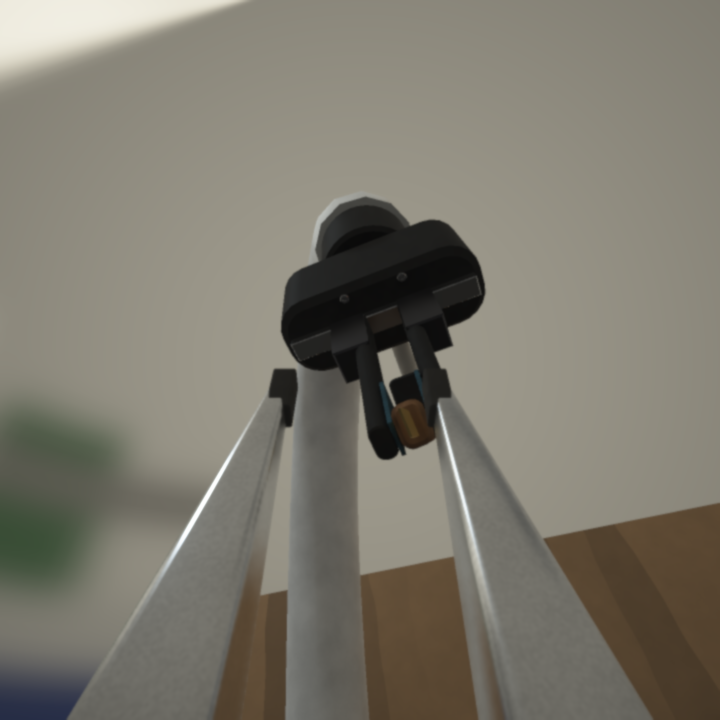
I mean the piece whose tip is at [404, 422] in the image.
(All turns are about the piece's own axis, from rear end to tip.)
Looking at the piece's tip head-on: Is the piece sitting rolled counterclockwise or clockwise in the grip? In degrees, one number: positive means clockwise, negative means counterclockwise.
-4
